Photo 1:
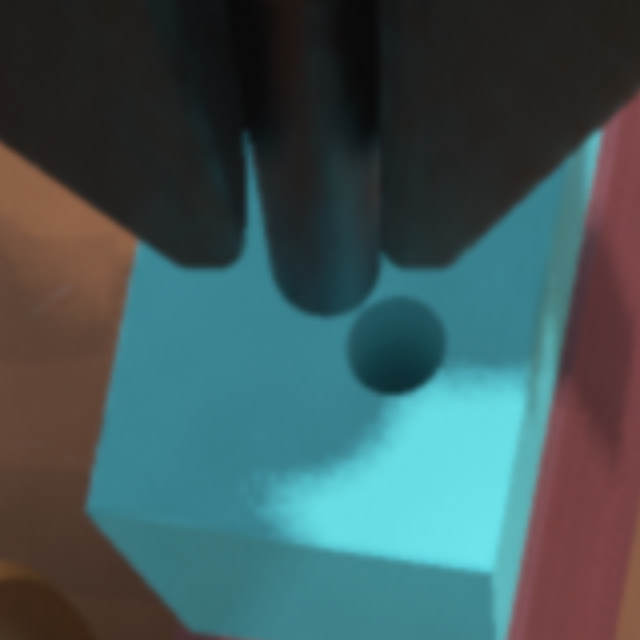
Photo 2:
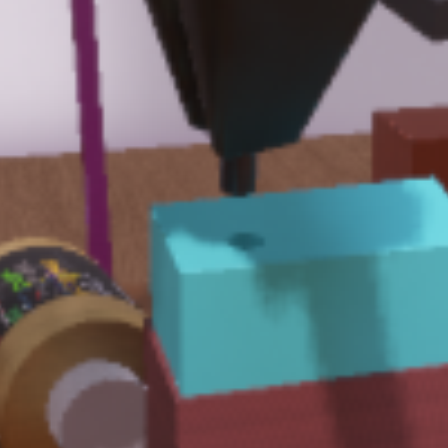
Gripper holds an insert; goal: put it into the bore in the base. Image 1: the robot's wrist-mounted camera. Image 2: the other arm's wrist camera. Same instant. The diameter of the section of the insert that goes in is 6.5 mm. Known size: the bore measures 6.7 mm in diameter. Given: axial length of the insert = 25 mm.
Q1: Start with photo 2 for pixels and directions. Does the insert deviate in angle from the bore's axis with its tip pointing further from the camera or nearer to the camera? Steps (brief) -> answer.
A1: If it were straight, the insert would be seen about 65° from end-on
It's seen about 59° from end-on
Its tail end leans 65 - 59 = 6° nearer to the camera, so its tip points further from the camera
Final answer: Further
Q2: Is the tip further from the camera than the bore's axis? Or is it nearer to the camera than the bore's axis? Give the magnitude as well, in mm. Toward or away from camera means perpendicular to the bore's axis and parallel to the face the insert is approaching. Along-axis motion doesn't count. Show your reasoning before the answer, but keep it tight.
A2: Photo 2: tip at [237, 187], bore at [245, 241]
Photo 1: tip at [325, 261], bore at [396, 346]
Let g be the gap along the axis, d the offset away from photo 2's camera, and s the offset to the right in photo 2
s ≈ -1.6 mm
In photo 2 it looks 9.6 mm out along the axis: 0.89 g + 0.45 d = 9.6
In photo 1 it looks -3.1 mm across the axis (right is positive): -0.81 d + 0.59 s = -3.1
Solving: g = 9.4 mm, d = 2.7 mm
Final answer: 2.7 mm further
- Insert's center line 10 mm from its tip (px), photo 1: [314, 138]
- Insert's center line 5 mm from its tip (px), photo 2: [238, 162]
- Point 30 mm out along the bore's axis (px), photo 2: [248, 81]
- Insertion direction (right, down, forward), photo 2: [-0.01, 0.85, 0.53]
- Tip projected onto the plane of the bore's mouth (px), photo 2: [236, 234]
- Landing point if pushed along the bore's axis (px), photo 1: [349, 351]
